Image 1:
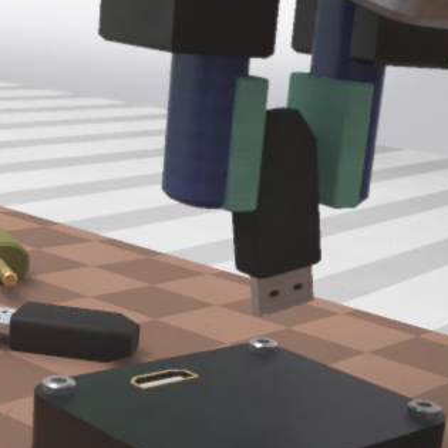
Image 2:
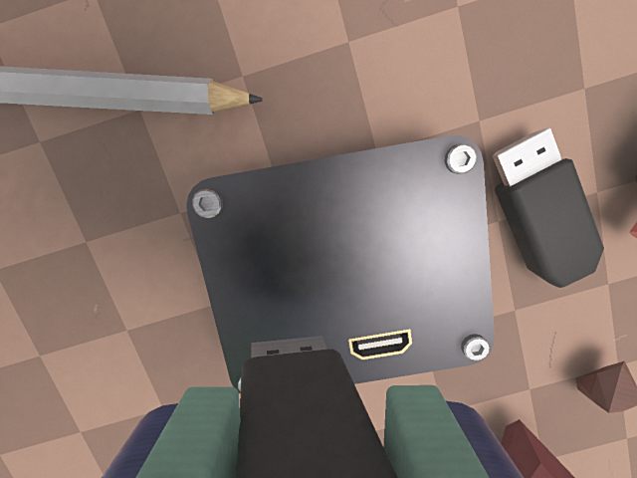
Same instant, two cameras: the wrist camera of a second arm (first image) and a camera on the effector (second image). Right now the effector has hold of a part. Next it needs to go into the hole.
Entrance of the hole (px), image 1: (162, 377)
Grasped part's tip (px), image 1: (280, 306)
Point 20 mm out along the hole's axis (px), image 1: (169, 286)
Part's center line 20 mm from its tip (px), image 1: (275, 215)
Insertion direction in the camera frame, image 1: [-0.09, 0.95, 0.31]
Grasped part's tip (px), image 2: (287, 348)
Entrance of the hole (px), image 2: (380, 345)
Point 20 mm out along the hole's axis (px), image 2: (401, 398)
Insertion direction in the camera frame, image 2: [-0.02, -0.21, 0.98]
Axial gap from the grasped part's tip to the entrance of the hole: 16.6 mm
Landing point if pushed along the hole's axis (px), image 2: (292, 313)
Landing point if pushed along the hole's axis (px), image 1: (272, 380)
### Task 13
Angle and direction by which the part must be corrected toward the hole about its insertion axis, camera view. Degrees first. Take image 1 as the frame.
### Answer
10° counterclockwise
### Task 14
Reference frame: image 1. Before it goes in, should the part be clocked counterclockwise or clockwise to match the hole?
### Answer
counterclockwise
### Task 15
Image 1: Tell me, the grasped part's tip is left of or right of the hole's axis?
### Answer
Right
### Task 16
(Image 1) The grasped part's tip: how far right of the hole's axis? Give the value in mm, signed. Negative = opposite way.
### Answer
23.5
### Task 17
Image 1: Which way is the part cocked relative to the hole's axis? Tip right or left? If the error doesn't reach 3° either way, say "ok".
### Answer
Right
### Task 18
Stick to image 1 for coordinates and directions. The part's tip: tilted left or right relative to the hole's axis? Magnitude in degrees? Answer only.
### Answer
9° right
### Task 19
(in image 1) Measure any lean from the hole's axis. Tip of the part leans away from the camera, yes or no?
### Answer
Yes
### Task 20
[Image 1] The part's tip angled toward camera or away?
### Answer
away
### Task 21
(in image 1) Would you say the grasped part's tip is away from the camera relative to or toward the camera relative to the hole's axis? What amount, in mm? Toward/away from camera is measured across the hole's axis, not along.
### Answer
5.4 mm away
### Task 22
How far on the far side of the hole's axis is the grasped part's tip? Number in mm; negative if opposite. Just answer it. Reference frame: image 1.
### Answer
5.4
